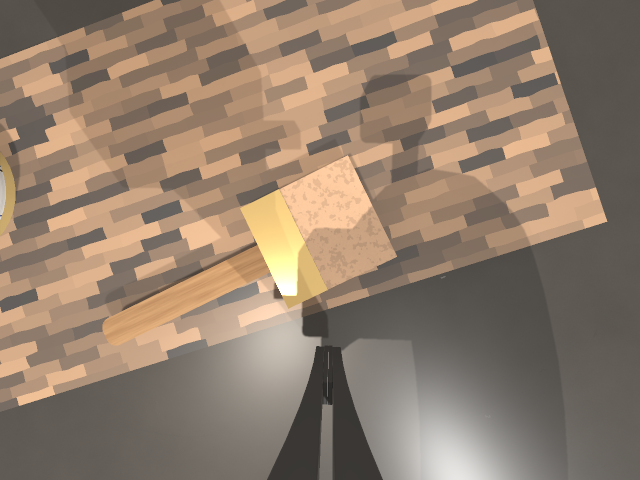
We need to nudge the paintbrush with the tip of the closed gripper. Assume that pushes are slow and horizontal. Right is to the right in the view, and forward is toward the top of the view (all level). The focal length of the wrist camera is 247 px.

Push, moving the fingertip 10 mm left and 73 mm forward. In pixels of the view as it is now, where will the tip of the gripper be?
[311, 234]

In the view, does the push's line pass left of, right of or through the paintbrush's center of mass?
Right of it

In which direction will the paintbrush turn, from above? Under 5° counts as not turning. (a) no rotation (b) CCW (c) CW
b
